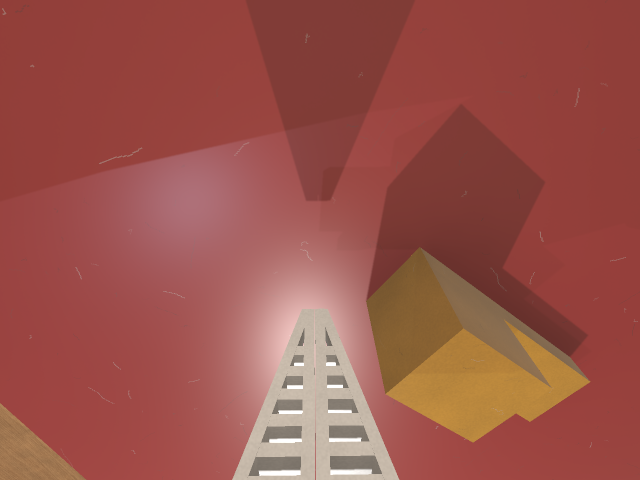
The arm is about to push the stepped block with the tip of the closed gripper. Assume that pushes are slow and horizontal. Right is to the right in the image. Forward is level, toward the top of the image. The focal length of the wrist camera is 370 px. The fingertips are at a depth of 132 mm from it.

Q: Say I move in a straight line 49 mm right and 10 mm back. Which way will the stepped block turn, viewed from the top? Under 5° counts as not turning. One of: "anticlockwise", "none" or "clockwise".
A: clockwise
